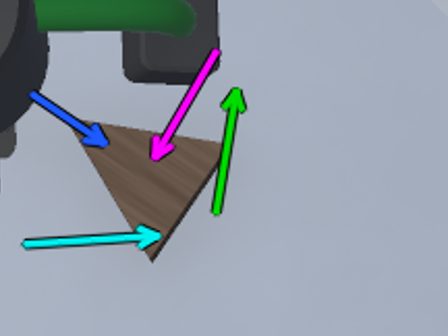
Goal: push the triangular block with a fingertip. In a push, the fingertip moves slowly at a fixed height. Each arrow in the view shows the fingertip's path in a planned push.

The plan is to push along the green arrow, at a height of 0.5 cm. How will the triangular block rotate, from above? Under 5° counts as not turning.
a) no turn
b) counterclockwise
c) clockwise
b
